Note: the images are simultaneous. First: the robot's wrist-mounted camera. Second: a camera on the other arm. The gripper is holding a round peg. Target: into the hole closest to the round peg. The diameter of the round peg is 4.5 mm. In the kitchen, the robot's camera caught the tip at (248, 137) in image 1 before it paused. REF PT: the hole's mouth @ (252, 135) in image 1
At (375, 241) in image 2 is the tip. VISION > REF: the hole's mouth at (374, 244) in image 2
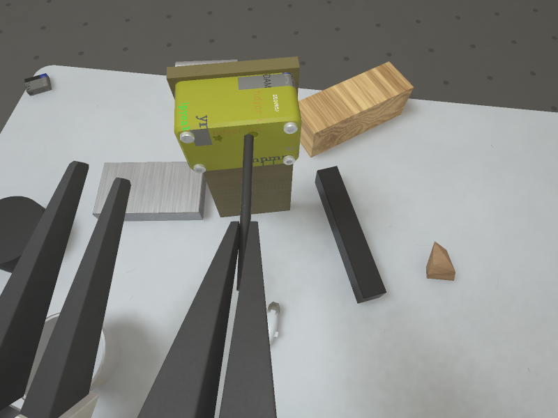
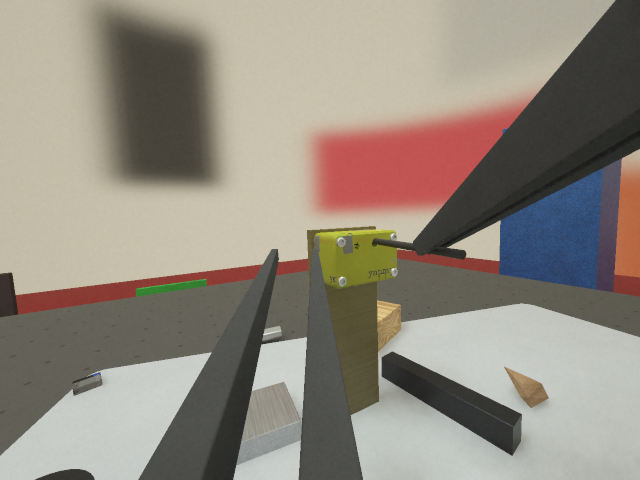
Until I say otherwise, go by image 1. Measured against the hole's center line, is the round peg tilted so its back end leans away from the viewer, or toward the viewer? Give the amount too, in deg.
away, 1°
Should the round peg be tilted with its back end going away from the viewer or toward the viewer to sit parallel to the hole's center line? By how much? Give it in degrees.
toward, 1°
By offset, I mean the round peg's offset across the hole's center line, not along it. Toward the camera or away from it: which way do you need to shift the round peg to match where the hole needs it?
Away
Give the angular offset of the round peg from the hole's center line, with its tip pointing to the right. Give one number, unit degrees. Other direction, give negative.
6
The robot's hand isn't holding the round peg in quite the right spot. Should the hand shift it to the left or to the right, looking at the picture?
It should shift it to the right.
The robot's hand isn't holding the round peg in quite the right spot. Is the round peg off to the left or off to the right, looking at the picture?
It's off to the left.
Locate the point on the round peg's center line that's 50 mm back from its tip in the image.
(244, 241)
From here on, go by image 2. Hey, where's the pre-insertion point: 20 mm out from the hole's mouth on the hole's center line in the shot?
(395, 246)
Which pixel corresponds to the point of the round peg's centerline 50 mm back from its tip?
(430, 249)
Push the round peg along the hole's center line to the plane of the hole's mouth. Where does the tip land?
(372, 240)
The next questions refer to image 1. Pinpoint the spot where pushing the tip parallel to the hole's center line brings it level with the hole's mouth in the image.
(248, 132)
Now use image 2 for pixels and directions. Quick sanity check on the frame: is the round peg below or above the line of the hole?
Above
